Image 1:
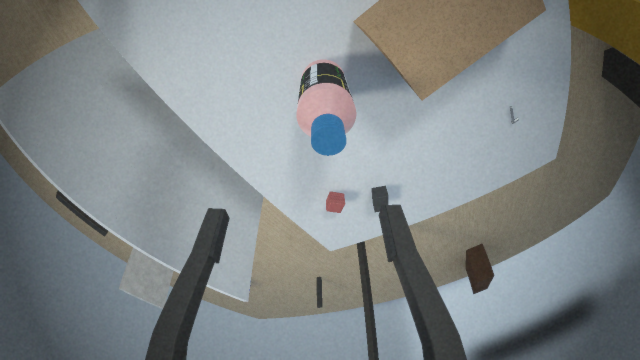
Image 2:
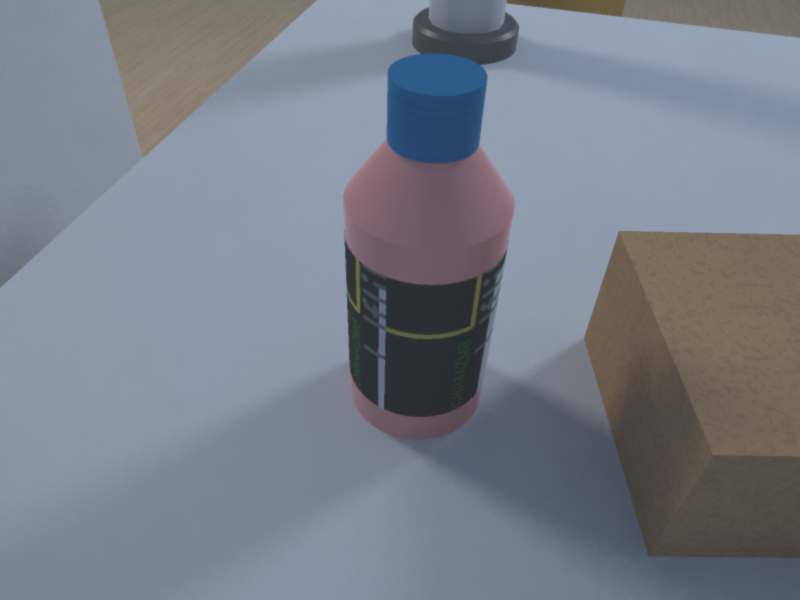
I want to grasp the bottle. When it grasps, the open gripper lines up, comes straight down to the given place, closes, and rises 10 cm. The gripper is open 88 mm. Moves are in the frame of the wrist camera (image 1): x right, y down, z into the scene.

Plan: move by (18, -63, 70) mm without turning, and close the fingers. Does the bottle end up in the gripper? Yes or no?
Yes
